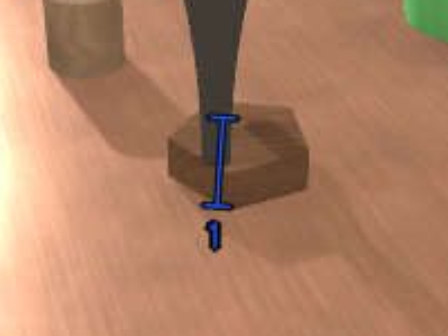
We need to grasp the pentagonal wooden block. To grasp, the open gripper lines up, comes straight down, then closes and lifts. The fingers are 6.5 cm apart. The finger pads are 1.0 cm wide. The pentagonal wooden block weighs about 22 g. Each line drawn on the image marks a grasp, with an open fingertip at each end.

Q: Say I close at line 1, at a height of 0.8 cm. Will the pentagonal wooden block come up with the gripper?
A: Yes.
